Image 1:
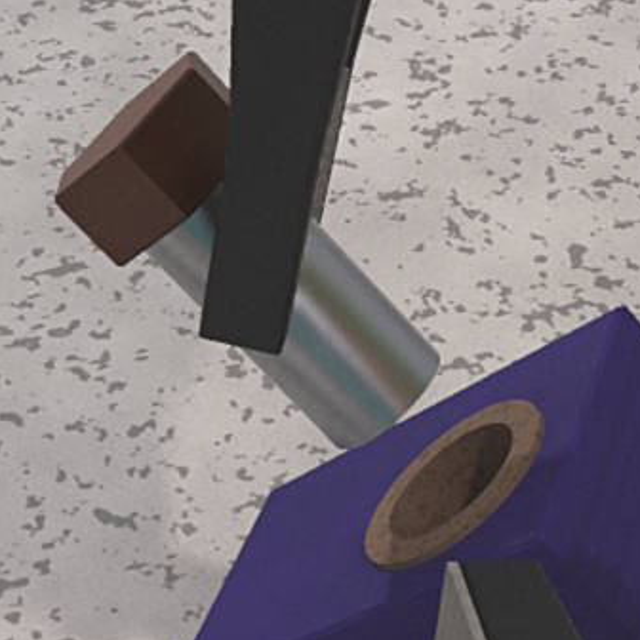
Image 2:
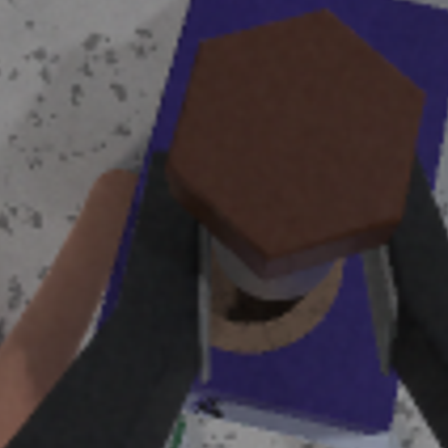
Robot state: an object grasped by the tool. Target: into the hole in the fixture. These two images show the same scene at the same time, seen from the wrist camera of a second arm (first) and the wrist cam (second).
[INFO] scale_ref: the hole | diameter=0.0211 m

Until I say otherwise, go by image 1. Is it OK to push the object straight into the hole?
No. Shift the object 1.4 mm left and 3.4 mm closer to the camera. Then guide it straight in.

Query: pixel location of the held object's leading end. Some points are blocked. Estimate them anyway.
(386, 399)

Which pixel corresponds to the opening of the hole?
(449, 480)

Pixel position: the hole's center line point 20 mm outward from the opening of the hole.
(350, 376)

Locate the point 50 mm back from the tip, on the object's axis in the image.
(123, 124)

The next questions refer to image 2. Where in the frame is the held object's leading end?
(277, 237)

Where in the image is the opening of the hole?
(250, 256)

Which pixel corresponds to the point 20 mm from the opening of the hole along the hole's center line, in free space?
(252, 228)

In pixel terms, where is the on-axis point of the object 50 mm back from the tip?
(298, 128)

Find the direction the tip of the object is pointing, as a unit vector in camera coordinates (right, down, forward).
[-0.07, 0.33, 0.94]

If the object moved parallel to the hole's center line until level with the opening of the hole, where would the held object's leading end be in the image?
(273, 255)

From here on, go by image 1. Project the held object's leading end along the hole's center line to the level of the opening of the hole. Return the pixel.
(450, 466)
